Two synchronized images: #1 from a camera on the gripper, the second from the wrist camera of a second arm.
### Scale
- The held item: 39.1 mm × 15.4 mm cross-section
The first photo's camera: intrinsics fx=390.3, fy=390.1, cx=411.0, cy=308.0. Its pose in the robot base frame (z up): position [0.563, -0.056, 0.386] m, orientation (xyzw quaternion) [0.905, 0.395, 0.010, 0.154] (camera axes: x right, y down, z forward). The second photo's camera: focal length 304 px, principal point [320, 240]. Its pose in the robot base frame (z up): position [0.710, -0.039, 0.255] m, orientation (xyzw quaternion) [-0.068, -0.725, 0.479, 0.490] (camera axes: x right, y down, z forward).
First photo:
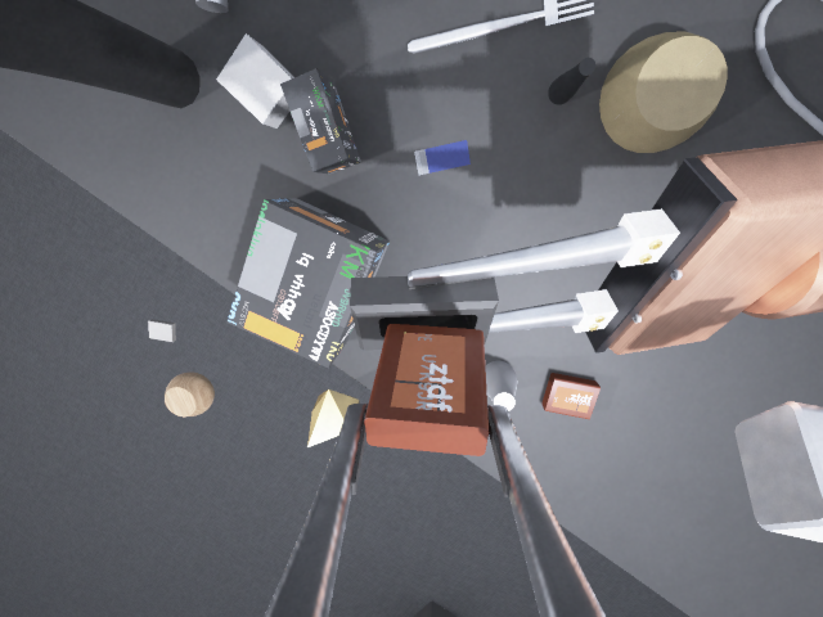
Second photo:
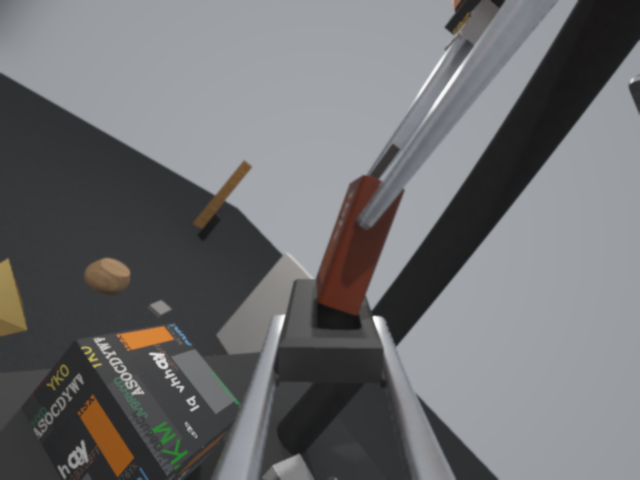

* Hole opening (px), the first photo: [427, 326]
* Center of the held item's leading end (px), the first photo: [434, 340]
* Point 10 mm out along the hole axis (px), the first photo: [429, 347]
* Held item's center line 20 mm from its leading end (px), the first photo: [431, 376]
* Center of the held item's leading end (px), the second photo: [334, 294]
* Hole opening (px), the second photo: [337, 304]
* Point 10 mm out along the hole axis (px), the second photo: [337, 282]
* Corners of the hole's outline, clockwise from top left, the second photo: [317, 285], [352, 286], [363, 330], [316, 329]
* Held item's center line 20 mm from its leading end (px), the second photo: [350, 248]
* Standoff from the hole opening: 6 mm
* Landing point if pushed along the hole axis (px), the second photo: [333, 307]
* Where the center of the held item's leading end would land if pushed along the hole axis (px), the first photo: [433, 328]
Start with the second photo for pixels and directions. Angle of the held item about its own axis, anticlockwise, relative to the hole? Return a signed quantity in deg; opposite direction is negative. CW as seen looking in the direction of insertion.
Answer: 1
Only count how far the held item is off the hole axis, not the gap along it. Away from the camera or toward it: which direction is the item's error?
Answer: Toward the camera.
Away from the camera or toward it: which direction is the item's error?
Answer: Toward the camera.
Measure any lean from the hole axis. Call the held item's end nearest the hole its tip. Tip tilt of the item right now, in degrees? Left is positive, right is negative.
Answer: +18°
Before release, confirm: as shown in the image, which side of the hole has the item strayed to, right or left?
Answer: Left
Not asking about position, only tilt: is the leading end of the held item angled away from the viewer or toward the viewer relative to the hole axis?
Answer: Toward
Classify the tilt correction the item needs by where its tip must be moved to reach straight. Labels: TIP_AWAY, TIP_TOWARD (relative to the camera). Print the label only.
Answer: TIP_AWAY
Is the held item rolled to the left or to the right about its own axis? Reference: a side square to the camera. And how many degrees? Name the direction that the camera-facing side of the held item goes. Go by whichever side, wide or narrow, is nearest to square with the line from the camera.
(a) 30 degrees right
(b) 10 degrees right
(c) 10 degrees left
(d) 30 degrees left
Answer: b
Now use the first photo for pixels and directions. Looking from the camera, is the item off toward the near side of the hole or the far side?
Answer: Far side
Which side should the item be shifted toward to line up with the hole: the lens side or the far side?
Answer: the lens side
